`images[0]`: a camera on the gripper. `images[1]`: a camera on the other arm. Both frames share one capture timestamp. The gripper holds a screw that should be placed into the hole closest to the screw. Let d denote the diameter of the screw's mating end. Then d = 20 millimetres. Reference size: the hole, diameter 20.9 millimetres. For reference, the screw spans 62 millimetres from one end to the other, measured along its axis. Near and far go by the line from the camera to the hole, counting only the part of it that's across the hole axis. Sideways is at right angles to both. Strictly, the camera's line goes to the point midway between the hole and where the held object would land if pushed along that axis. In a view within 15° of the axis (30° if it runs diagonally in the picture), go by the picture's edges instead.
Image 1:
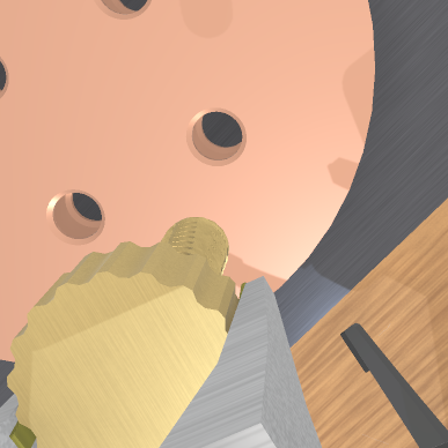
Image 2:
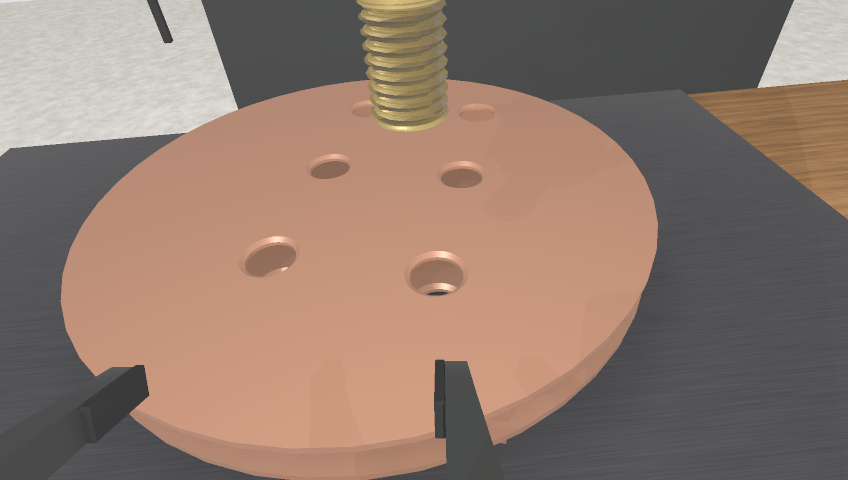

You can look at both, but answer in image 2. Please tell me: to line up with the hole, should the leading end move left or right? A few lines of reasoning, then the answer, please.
Leading end at (410, 116), hole at (436, 272)
Gap along the axis ≈ 72.4 mm
Pushed straight in, it lands at (426, 303)
Its miss has a component of 12.1 px left
Scale that way ≈ 2.68 px/mm
Offset = 12.1 / 2.68 = 4.5 mm
=> right
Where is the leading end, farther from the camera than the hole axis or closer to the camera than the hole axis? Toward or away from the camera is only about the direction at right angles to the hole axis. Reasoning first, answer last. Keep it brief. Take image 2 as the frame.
Image 2: leading end at (410, 116), hole at (436, 272)
Image 1: leading end at (197, 246), hole at (216, 137)
Let g be the gap along the axis, d the offset away from image 2's camera, and s the offset to the right in image 2
s ≈ -4.5 mm
In image 2 it looks 40.7 mm out along the axis: 0.71 g + 0.7 d + 0.01 s = 40.7
In image 1 it looks 14.1 mm across the axis (right is positive): -0.98 d + 0.18 s = 14.1
Solving: g = 72.4 mm, d = -15.2 mm
=> closer
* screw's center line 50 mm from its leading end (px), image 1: (147, 348)
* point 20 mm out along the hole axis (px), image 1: (206, 151)
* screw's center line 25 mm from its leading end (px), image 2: (402, 12)
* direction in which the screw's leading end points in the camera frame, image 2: [0.05, 0.77, 0.64]
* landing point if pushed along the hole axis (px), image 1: (234, 170)
